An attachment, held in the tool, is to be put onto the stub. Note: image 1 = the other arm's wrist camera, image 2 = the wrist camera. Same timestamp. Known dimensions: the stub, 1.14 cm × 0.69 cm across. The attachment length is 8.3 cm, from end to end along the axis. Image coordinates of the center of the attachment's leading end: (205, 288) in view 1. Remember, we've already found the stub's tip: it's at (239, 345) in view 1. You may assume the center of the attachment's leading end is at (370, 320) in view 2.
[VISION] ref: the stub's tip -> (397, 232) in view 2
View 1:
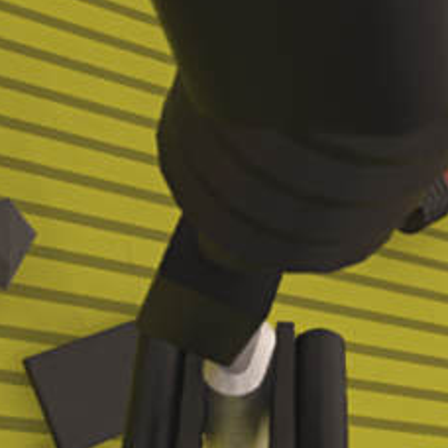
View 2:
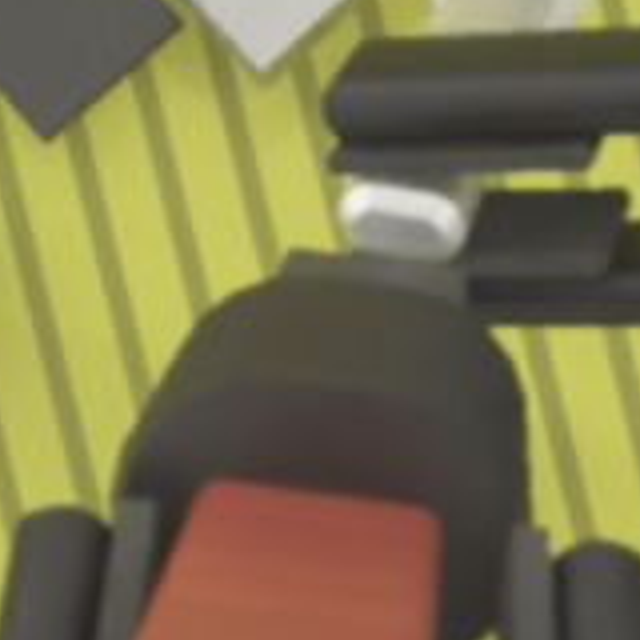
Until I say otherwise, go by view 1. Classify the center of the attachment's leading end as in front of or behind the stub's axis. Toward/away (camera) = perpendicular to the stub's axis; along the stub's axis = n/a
behind
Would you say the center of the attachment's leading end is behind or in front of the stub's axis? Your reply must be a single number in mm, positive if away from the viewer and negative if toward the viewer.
1.4
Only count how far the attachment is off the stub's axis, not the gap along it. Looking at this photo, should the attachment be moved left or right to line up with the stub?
It should be moved right.
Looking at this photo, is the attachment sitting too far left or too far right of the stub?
It's sitting too far left.
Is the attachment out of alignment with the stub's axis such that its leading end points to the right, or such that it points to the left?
left
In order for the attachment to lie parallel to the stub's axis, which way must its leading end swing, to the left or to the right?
right
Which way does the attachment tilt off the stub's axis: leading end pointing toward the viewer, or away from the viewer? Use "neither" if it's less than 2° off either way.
away
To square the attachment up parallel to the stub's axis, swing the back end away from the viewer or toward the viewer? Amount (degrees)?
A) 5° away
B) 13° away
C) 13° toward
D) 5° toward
B
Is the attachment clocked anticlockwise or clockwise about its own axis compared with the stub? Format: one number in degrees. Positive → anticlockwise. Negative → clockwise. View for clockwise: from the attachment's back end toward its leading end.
0
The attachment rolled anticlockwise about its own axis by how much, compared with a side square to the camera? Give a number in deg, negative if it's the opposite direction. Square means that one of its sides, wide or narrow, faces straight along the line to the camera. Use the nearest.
7
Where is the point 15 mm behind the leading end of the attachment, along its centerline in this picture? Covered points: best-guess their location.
(244, 219)
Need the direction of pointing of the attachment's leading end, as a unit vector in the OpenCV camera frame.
[-0.26, 0.41, 0.87]
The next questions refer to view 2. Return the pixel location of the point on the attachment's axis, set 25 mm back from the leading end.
(349, 403)
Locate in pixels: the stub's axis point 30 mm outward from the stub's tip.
(314, 421)
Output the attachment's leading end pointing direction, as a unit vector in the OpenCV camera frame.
[0.09, -0.31, 0.95]
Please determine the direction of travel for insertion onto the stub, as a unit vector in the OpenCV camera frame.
[0.24, -0.56, 0.79]
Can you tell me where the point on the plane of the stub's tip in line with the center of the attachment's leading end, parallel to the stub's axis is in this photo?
(391, 271)
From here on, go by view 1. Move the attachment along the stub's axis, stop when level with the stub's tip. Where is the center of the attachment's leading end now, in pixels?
(206, 335)
